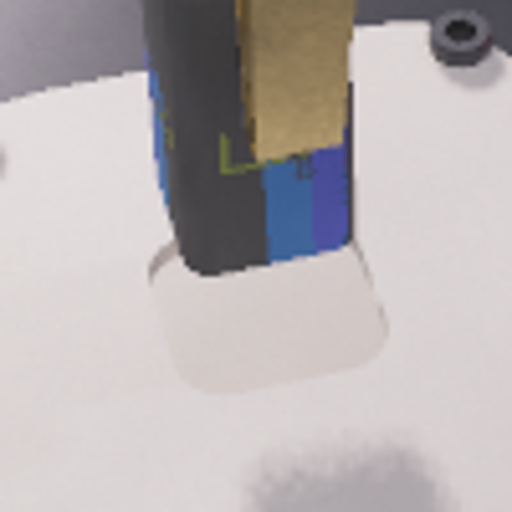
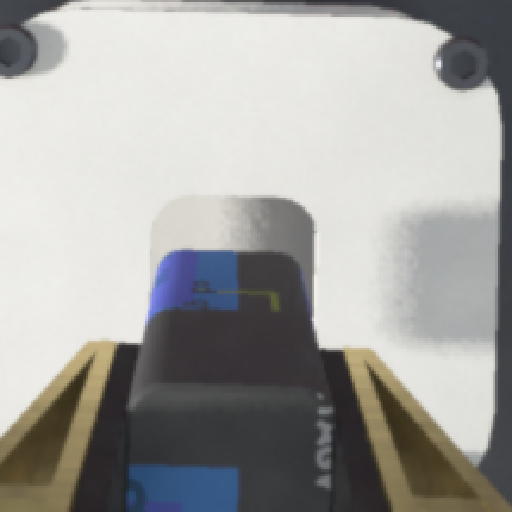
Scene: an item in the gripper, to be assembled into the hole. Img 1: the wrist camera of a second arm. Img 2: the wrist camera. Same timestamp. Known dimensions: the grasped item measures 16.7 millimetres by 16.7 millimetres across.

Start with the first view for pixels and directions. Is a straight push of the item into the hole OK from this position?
Yes. It's lined up and straight, so slide it straight in.
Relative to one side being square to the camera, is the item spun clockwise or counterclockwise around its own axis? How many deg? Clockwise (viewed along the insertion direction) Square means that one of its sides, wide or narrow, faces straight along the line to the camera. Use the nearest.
11.6 degrees counterclockwise
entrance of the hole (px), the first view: (267, 300)
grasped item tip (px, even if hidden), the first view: (255, 203)
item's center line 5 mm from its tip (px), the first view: (252, 166)
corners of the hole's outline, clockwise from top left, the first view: (137, 245), (344, 201), (402, 358), (185, 405)
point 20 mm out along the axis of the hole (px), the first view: (259, 157)
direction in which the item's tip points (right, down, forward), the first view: [0.04, 0.76, 0.65]
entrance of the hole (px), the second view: (233, 279)
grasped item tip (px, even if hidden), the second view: (228, 322)
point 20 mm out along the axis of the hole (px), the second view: (234, 341)
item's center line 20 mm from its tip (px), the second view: (228, 402)
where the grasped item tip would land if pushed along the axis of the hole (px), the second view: (228, 283)
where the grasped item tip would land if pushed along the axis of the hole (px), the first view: (260, 297)
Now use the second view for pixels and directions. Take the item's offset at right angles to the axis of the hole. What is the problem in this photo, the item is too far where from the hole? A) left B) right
A
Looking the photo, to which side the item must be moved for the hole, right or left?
Right
